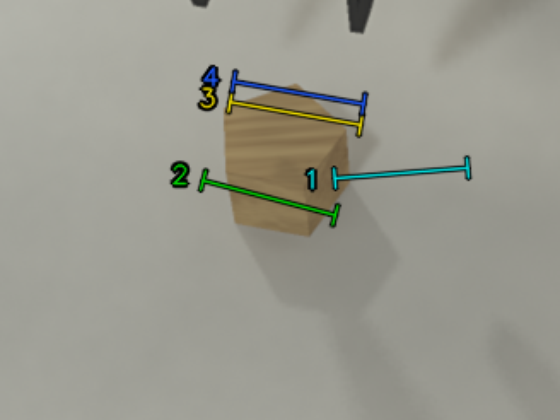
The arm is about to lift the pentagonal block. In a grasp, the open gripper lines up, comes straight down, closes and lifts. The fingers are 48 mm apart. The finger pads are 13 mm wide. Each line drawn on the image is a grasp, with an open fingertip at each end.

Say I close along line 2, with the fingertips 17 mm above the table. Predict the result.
It's held firmly, and lifts cleanly.
